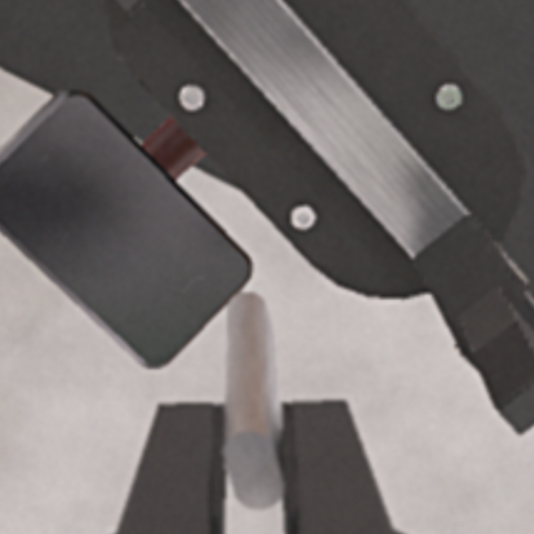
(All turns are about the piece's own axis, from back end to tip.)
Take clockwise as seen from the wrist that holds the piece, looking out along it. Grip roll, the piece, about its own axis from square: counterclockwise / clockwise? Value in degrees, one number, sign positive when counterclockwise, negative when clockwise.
+12
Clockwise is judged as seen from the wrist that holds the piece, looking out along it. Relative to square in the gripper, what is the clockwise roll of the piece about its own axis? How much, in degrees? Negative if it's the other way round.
-12
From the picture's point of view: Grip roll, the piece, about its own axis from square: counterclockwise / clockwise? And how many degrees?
counterclockwise, 12°
